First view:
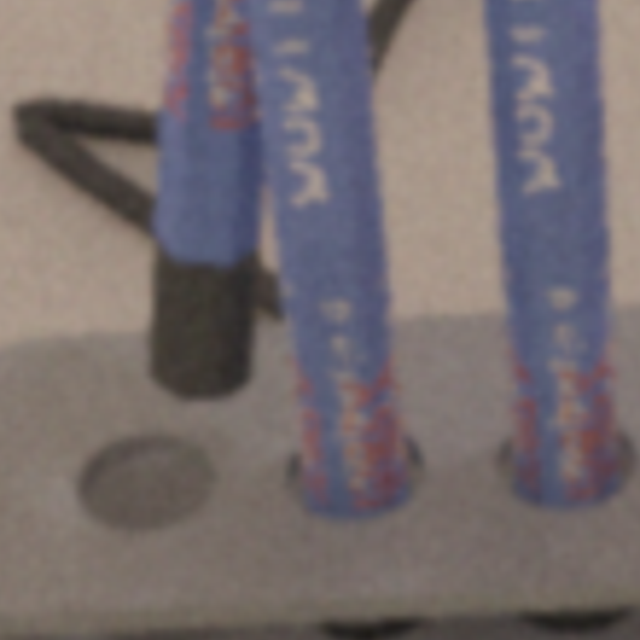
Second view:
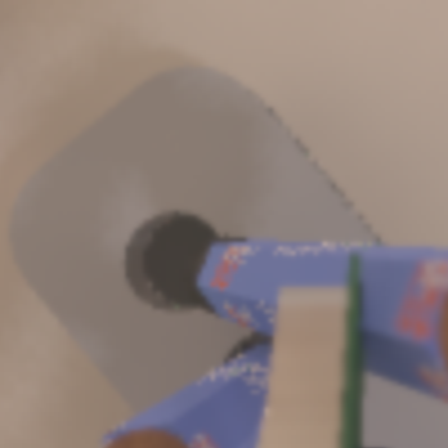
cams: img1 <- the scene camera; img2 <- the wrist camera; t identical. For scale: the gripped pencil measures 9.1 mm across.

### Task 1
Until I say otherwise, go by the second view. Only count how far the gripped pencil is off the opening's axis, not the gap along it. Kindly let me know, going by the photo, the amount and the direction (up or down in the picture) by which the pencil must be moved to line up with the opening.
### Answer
Up, 1.4 mm

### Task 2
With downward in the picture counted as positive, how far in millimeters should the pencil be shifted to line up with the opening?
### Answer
-1.4 mm

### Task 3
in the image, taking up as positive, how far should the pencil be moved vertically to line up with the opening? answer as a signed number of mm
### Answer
+1.4 mm

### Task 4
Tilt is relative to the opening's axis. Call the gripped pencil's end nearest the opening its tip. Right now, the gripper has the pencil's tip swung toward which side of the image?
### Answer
Left

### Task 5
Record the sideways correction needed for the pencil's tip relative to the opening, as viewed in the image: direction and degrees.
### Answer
Right, 13°

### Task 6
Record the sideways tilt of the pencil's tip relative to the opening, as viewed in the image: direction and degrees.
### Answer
Left, 13°

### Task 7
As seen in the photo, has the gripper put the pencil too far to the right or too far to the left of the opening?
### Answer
It has put it too far to the right.

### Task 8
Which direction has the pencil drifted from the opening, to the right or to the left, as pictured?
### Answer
It has drifted to the right.
